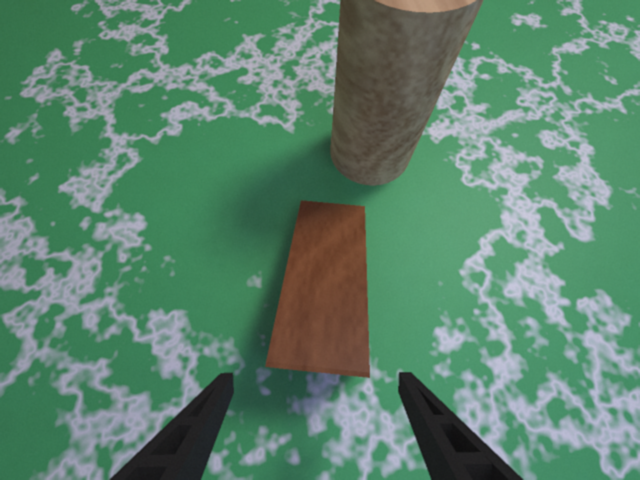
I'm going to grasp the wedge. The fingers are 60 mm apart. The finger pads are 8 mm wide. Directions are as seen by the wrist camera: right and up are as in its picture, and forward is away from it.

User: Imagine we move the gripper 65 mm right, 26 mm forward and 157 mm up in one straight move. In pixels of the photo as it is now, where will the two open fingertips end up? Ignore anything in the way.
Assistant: [394, 4] and [527, 6]

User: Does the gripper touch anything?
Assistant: Yes.

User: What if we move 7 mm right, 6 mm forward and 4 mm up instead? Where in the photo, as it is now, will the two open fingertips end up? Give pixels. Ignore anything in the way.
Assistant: [255, 365] and [411, 364]

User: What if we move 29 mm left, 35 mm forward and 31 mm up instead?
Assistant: [193, 283] and [319, 283]

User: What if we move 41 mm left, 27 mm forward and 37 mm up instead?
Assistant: [159, 273] and [292, 273]
